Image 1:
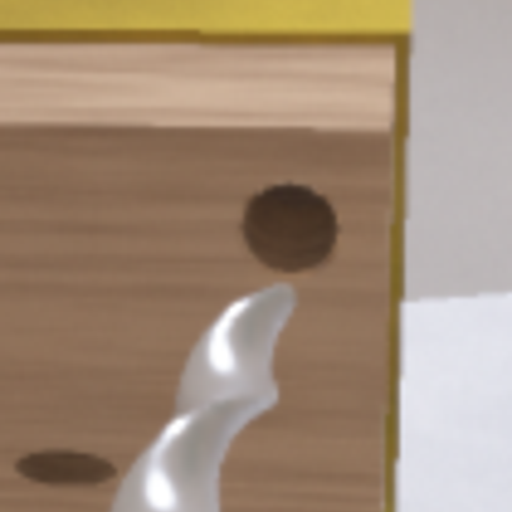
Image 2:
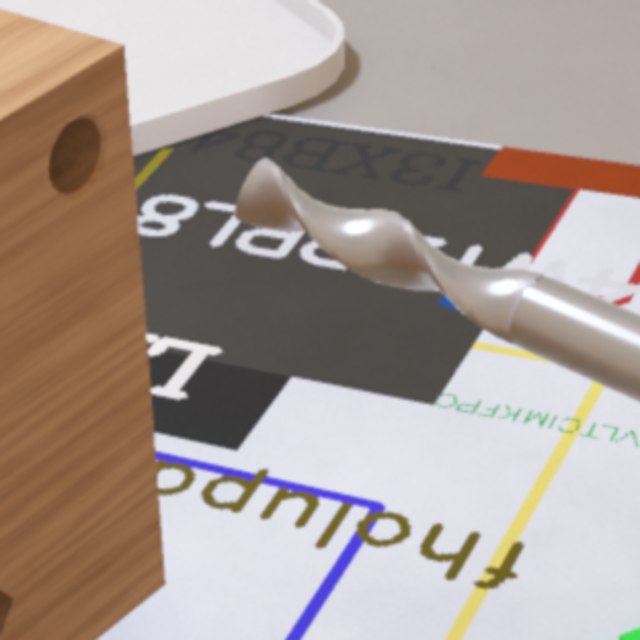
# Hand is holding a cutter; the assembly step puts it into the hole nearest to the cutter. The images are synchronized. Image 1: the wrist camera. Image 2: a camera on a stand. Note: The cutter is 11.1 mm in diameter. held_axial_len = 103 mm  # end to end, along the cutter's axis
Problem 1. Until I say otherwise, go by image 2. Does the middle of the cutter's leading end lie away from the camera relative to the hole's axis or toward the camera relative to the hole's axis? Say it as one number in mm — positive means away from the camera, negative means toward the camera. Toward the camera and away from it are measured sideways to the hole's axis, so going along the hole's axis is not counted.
-3.3
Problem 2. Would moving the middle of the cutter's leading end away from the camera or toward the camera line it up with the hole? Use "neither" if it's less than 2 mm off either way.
away
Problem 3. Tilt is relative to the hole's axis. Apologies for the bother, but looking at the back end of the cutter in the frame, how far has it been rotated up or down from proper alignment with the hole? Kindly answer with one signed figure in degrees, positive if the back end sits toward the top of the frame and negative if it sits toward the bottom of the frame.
-4°
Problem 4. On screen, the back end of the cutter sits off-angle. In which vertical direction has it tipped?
Down
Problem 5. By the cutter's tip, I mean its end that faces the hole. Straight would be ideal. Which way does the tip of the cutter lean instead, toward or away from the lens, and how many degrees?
Away from the lens, 5°
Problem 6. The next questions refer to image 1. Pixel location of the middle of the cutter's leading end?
(263, 316)
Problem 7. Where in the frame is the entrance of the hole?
(289, 230)
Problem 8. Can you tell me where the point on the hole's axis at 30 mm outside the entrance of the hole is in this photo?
(271, 322)
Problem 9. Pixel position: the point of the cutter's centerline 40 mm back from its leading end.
(180, 490)
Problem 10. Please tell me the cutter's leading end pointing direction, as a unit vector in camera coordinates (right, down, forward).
[0.22, -0.45, 0.86]
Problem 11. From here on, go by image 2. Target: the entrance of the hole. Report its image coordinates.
(78, 157)
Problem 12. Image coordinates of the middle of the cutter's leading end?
(251, 189)
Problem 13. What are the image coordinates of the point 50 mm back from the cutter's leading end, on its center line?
(492, 294)
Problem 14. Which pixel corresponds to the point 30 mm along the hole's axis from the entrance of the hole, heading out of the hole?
(210, 202)
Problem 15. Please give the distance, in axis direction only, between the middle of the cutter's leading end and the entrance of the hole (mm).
39.2 mm
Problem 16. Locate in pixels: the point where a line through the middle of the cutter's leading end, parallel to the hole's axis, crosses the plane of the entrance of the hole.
(75, 130)
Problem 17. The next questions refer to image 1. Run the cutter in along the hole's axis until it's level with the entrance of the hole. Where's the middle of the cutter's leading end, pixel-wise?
(288, 196)
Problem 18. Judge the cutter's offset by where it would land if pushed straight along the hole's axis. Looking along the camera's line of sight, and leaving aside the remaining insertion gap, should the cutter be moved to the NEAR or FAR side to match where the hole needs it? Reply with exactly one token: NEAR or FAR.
FAR
